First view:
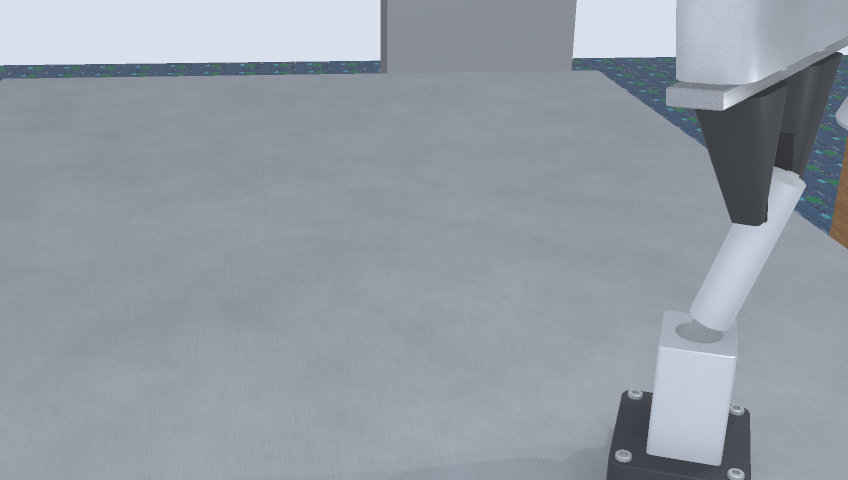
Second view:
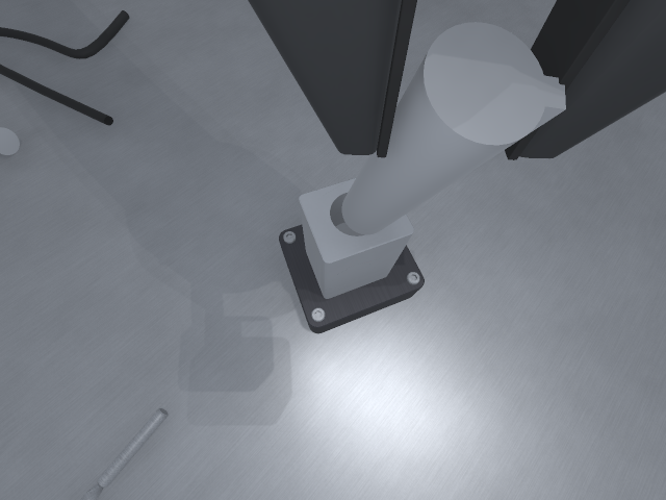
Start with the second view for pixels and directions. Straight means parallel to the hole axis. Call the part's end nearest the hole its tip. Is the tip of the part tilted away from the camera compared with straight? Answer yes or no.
yes
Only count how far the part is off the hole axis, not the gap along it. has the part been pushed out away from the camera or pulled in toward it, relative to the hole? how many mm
pulled in toward the camera, 1.6 mm
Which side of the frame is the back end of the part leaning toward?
Right
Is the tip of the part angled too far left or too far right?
Too far left
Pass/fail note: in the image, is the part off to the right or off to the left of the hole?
Off to the right
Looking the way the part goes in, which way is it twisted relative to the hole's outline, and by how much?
Clockwise, 23°
